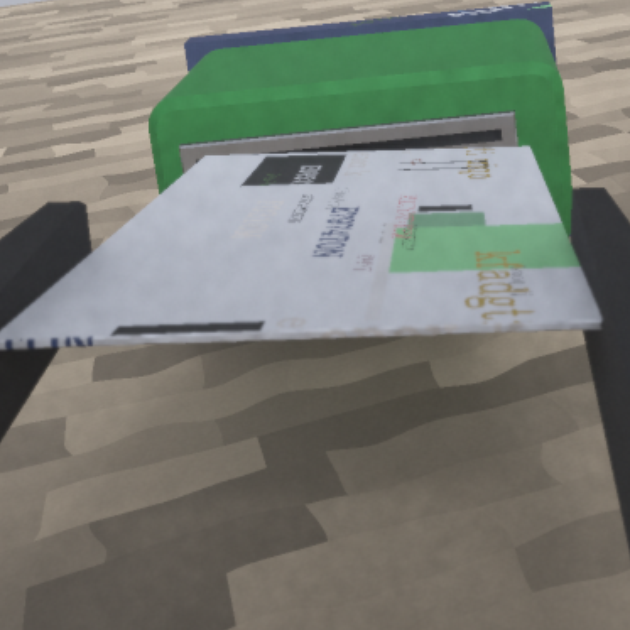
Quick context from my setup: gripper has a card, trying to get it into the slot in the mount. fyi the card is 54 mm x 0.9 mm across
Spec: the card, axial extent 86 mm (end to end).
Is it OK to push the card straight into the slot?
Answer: No. Swing the card's rear end 7 degrees to the far side, pivoting on its tip. Roll it 4 degrees counterclockwise, as seen from its rear end. Shift the card 3.4 mm left and 5.1 mm to the far side. Then guide it straight in.
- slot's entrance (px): (349, 150)
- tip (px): (368, 153)
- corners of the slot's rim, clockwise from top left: (196, 159), (500, 129), (501, 140), (198, 171)
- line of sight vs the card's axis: 11 degrees
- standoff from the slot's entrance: 14.1 mm
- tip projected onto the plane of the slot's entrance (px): (374, 128)
